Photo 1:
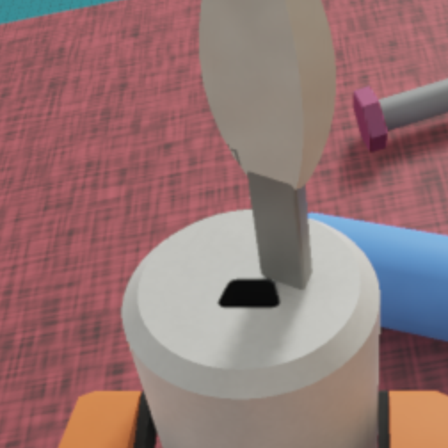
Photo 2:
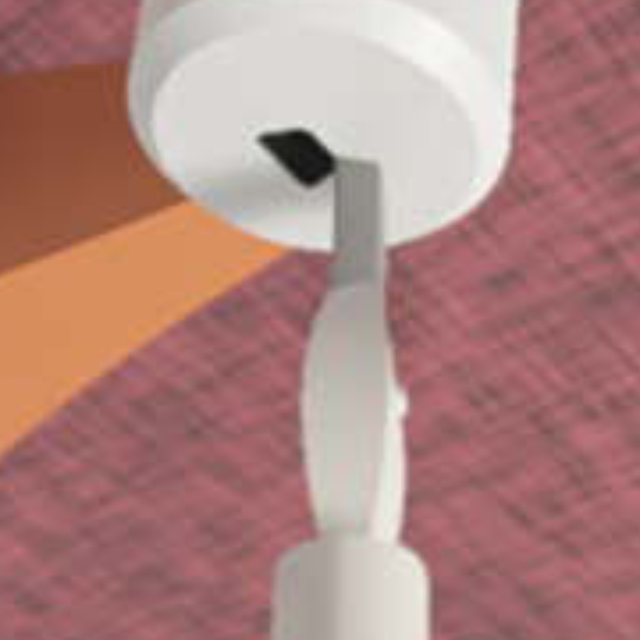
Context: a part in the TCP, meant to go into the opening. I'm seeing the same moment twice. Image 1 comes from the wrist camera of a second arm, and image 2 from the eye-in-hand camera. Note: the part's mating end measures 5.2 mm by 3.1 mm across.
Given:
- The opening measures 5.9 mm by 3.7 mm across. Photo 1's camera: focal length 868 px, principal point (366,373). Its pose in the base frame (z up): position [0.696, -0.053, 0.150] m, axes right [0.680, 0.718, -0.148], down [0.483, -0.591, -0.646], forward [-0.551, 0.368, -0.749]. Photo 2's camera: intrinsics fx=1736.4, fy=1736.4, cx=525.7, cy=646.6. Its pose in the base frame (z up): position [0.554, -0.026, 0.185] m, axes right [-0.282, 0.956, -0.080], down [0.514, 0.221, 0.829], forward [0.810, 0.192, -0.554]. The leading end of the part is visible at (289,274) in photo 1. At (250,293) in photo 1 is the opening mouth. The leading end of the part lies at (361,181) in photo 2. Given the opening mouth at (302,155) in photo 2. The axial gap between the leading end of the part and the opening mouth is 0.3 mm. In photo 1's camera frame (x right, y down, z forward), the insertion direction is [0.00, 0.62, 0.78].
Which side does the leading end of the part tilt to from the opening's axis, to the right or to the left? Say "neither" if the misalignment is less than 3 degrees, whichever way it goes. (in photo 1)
neither
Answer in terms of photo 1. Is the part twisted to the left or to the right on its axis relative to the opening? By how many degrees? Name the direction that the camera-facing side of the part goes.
Left, 28.9 degrees
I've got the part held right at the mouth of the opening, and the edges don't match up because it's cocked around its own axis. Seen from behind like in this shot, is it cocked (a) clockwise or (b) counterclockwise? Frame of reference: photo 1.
a
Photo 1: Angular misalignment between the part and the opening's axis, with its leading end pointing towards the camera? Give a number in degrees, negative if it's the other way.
5.0
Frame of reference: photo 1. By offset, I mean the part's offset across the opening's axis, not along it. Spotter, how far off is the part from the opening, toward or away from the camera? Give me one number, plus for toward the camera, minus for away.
-1.7 mm
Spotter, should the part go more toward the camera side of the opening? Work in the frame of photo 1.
Yes
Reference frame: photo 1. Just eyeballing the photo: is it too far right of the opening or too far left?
It's too far right.
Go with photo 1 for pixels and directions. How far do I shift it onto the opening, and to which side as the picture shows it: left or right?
4.1 mm to the left
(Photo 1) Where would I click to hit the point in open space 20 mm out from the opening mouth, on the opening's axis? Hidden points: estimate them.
(223,119)
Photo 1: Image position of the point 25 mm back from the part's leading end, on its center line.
(264,30)
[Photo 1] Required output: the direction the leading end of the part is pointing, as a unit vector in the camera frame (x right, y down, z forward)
[0.02, 0.69, 0.73]
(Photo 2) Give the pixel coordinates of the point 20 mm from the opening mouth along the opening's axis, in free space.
(272,403)
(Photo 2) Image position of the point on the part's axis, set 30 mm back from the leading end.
(351,551)
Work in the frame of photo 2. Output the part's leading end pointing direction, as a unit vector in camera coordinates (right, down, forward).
[-0.03, -0.88, 0.48]
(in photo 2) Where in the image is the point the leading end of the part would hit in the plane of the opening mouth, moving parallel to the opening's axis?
(362,178)
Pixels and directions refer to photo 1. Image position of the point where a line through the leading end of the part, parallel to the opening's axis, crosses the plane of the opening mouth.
(290,276)
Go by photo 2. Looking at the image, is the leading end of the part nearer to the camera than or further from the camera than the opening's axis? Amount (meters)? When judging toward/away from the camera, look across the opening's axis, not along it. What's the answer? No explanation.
Further, 0.0014 m
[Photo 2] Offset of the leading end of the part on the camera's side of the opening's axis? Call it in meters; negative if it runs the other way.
-0.0014
